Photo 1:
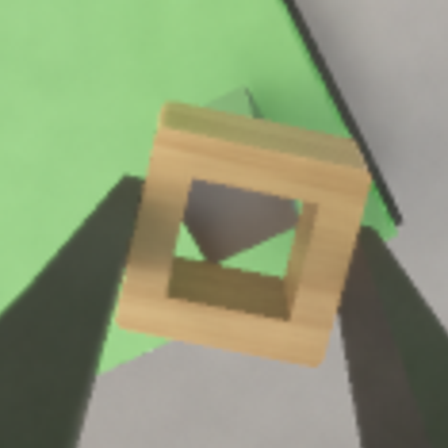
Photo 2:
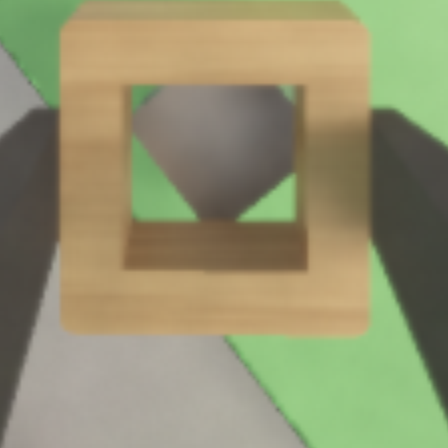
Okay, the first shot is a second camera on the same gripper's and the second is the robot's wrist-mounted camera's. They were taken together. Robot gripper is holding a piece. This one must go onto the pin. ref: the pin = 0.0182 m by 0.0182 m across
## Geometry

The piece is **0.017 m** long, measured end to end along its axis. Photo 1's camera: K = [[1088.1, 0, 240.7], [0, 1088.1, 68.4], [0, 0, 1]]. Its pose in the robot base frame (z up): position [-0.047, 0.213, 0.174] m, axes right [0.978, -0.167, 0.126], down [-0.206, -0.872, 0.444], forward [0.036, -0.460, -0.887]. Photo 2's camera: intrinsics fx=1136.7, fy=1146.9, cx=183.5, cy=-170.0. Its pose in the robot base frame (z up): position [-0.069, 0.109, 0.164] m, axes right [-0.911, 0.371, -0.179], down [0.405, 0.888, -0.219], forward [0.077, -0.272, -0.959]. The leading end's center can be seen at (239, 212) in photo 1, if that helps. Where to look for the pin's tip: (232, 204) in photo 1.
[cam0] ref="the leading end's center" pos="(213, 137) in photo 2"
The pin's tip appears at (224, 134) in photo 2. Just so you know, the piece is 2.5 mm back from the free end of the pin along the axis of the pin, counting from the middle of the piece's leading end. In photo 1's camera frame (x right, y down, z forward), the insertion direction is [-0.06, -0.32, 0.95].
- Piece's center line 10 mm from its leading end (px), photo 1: (240, 233)
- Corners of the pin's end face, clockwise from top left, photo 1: (161, 184), (256, 139), (301, 224), (208, 268)
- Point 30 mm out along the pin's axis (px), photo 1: (242, 293)
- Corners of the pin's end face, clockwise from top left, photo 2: (123, 121), (234, 30), (326, 146), (213, 239)
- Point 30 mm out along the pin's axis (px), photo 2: (210, 182)
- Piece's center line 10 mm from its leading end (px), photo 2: (213, 159)
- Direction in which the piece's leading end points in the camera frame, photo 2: [0.02, 0.01, 1.00]
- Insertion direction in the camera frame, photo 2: [0.08, 0.10, 0.99]
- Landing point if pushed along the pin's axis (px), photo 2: (214, 134)
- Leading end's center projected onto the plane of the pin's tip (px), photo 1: (239, 205)
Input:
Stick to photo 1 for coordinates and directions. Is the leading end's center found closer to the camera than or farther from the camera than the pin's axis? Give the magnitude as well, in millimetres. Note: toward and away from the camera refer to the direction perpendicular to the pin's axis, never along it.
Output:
0.4 mm farther
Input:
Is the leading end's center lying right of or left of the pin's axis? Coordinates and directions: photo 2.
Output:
Left
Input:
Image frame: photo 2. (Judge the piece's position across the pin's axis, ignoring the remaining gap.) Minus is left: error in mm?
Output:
-1.2 mm
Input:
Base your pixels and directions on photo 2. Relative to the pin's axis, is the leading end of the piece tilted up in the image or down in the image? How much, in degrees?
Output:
5 degrees up
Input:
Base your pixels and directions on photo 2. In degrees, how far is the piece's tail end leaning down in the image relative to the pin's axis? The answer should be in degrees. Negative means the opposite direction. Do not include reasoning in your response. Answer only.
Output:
5
